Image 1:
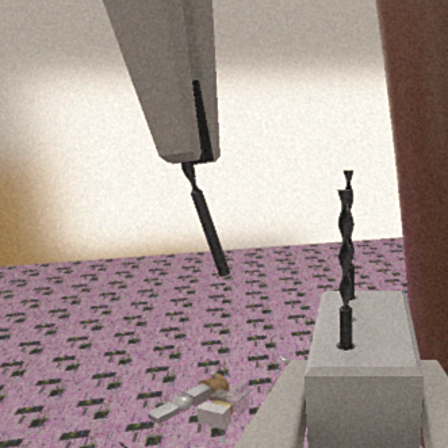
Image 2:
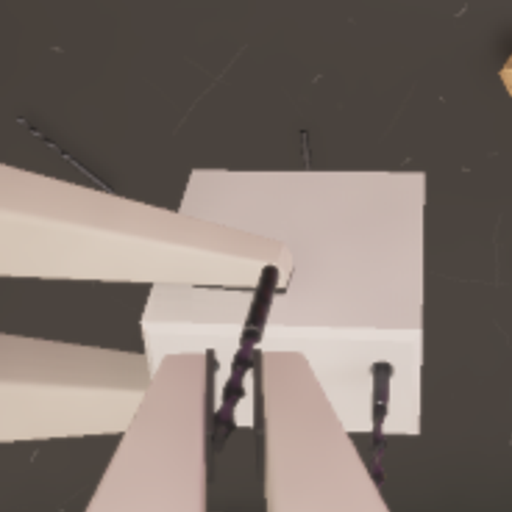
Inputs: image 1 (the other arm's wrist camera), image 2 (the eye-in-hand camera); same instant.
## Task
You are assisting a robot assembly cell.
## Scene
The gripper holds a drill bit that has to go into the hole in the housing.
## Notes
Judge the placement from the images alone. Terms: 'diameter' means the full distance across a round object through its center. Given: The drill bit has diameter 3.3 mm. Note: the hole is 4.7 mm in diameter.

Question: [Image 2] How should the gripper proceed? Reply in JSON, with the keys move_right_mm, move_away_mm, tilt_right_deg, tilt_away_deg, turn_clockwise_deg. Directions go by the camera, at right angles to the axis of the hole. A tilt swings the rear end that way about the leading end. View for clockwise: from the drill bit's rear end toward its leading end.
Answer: {"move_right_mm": 7.1, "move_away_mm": 33.1, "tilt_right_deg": 2, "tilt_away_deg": 13, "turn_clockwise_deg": 0}
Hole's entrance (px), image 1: [348, 318]
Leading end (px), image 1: [225, 275]
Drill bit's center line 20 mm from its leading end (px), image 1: [200, 204]
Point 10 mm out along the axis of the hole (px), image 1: [347, 286]
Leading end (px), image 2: [270, 272]
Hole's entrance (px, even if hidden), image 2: [293, 368]
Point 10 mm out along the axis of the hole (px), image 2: [288, 403]
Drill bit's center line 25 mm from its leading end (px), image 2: [250, 340]
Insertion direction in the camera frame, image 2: [0.13, -0.60, 0.79]
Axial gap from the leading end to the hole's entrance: 13.5 mm
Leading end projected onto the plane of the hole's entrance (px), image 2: [280, 227]
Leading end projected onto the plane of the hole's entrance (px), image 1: [229, 319]
